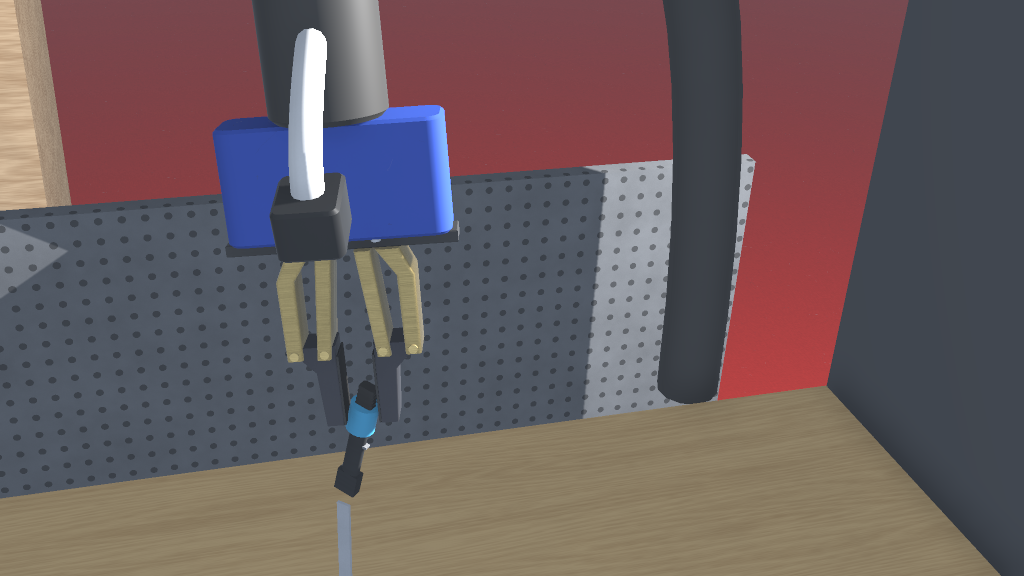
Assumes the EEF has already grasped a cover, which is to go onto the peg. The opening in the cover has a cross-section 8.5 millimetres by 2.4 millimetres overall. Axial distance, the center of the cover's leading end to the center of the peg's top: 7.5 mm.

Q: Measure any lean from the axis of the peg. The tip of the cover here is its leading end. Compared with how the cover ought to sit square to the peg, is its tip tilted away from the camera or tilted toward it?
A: Away from the camera

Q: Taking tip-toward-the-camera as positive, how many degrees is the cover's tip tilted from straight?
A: -7 degrees

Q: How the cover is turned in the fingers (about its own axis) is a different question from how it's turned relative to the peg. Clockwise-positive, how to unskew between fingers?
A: -31°

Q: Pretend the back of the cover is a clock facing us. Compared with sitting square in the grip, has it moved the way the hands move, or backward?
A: It has moved the way the hands move, 31°.

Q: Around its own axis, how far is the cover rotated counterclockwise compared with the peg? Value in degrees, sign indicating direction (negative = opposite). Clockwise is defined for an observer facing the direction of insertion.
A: 1

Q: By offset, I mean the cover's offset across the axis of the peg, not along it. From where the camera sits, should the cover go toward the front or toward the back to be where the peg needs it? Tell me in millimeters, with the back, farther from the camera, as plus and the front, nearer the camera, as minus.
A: -3 mm

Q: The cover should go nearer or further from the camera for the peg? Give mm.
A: Nearer, 3 mm.

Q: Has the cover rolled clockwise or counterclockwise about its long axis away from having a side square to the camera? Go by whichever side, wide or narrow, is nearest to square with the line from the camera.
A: clockwise
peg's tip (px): (343, 503)
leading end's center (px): (346, 489)
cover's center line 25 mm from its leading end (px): (353, 456)
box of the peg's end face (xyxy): [336, 500, 350, 506]
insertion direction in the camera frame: [-0.05, 0.87, 0.49]
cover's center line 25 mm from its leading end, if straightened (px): (345, 452)
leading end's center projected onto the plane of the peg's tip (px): (346, 500)
